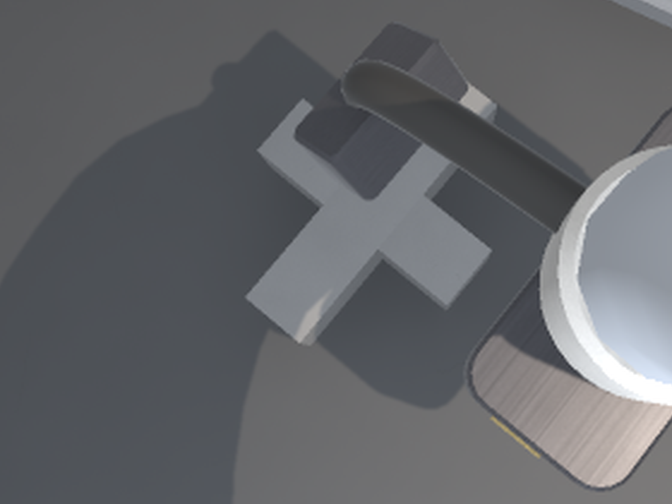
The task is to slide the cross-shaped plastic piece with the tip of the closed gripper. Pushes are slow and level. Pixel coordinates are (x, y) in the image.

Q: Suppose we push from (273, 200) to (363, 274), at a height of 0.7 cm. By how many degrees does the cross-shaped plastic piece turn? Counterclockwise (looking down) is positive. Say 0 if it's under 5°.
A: 24
